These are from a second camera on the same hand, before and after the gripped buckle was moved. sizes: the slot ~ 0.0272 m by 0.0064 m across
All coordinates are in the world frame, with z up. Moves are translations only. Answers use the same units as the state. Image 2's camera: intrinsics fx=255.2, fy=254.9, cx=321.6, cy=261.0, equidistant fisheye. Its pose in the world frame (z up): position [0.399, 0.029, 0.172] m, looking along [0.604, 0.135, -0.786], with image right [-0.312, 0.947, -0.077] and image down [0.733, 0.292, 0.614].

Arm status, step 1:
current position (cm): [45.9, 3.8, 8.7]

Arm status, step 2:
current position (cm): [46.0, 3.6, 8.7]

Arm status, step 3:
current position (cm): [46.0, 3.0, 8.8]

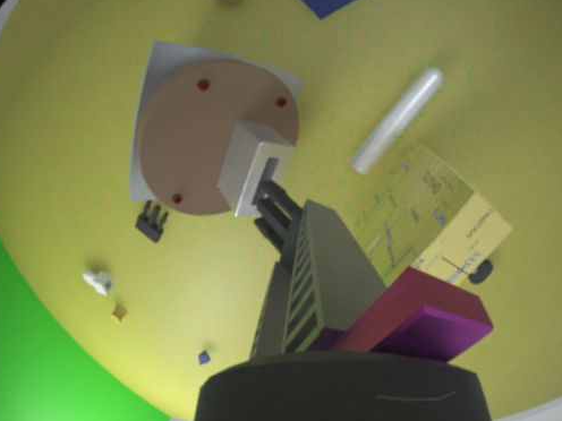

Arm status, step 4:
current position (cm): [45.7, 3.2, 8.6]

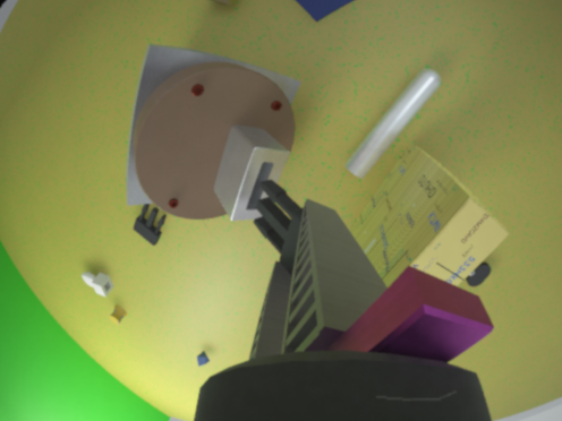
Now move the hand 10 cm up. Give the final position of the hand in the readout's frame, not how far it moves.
[45.7, 3.2, 18.6]
